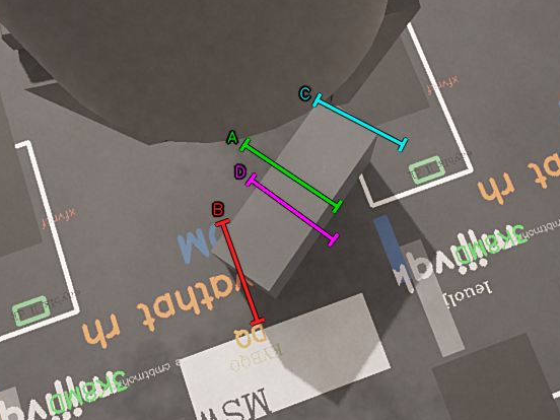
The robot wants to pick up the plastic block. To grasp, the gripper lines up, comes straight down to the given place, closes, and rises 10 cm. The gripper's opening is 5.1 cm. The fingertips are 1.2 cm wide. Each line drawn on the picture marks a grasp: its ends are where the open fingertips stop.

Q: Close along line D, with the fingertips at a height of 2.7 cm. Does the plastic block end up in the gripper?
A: Yes.
